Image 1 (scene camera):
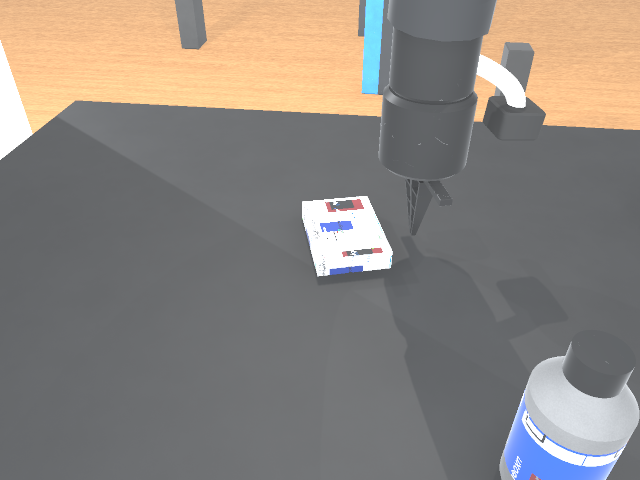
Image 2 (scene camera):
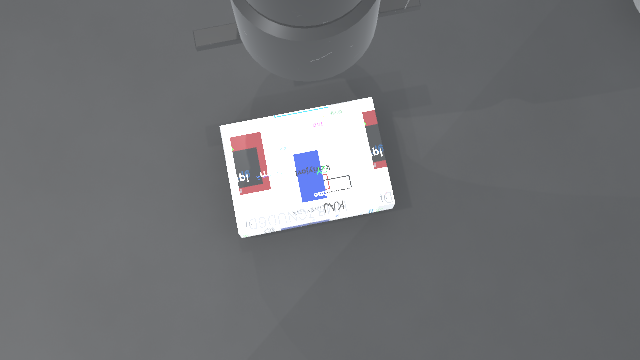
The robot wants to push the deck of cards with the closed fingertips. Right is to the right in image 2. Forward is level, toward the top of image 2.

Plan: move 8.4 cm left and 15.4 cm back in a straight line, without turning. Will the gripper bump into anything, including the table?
Yes.
